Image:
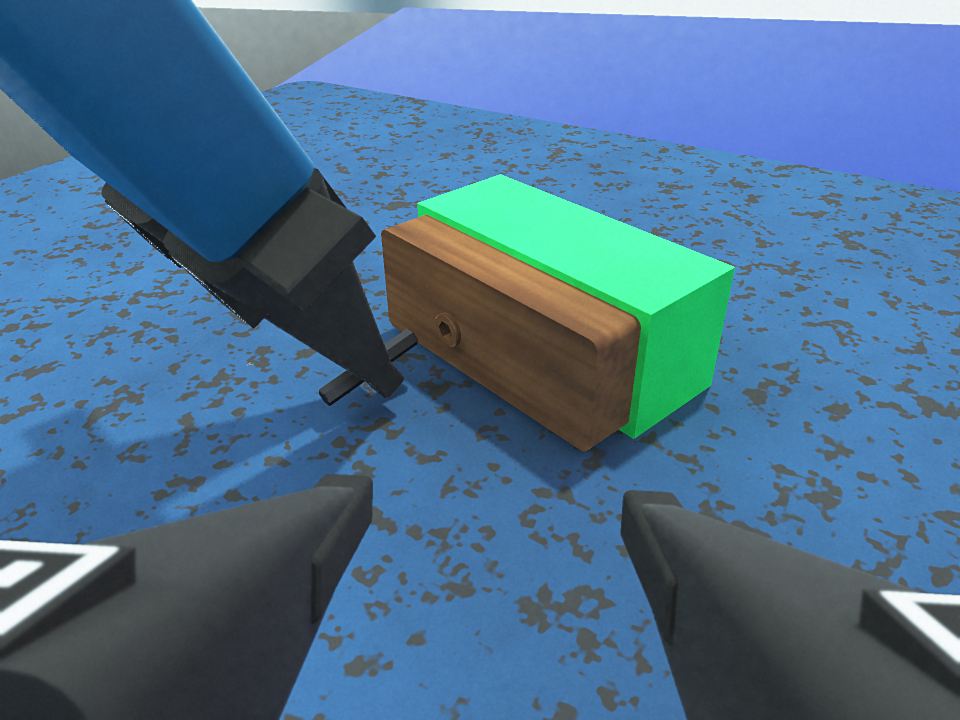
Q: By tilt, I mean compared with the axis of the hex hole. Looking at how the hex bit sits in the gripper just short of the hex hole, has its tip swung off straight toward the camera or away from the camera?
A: Its tip has swung 8° toward the camera.
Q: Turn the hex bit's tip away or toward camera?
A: away
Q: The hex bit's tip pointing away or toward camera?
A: toward
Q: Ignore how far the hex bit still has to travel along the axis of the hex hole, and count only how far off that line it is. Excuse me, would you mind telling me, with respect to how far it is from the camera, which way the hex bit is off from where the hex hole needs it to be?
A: Too far from the camera
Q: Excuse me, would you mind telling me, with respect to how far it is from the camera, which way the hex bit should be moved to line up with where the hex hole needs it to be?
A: Nearer the camera
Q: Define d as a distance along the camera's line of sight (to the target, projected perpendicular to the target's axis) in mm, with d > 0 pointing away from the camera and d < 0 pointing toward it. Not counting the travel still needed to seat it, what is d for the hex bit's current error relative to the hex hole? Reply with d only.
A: 3.4
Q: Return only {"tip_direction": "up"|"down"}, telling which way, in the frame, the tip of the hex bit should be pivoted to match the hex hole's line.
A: {"tip_direction": "down"}
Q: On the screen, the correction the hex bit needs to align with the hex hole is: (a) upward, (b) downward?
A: (b) downward
